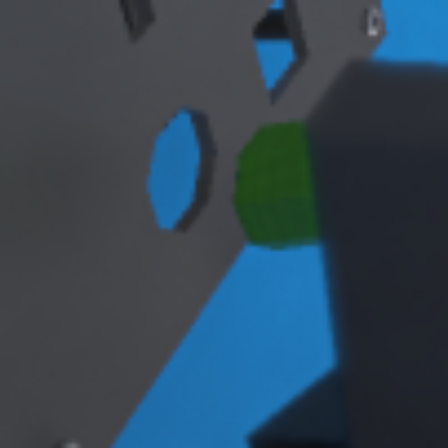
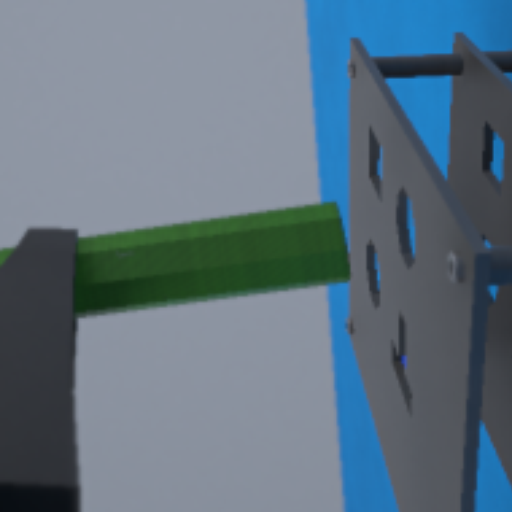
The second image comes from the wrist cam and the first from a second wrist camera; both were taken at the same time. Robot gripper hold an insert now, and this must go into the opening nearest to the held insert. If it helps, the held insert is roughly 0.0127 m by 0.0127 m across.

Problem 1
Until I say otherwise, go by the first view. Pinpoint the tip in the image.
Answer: (266, 188)
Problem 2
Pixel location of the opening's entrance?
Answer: (183, 169)
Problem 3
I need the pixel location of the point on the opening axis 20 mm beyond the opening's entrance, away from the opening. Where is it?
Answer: (356, 164)
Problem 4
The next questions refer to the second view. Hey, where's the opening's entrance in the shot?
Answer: (405, 227)
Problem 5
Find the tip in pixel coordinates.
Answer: (343, 241)
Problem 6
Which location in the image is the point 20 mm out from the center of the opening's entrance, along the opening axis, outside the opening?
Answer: (289, 232)
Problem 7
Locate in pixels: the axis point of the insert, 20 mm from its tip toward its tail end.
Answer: (226, 257)
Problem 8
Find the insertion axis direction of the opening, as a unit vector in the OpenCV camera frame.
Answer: [1.00, -0.05, -0.06]
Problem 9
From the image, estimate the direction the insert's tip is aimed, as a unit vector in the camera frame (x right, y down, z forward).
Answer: [0.98, -0.16, -0.10]
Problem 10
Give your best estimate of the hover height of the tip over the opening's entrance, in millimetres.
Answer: 11.3
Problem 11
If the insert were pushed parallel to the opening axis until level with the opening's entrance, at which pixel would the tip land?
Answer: (410, 238)
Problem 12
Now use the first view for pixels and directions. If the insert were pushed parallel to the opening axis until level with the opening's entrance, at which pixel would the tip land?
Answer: (167, 190)
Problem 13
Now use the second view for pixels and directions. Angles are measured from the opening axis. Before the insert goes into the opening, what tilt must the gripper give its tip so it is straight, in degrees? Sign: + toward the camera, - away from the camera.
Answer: -3.6°
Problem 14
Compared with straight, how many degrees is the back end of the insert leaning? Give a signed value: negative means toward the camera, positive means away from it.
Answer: +3.6°
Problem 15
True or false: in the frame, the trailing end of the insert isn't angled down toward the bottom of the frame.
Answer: False
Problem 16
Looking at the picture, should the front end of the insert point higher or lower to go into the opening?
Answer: lower
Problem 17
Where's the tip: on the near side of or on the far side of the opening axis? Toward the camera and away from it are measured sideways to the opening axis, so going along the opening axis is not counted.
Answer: Near side
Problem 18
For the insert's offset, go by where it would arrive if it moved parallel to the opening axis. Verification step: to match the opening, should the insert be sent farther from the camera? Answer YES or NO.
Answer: YES
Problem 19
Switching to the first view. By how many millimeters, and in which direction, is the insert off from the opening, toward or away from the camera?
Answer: 2.9 mm toward the camera
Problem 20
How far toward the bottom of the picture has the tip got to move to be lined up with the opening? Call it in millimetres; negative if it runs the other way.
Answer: -2.3
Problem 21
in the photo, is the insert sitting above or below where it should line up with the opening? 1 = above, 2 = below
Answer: 2
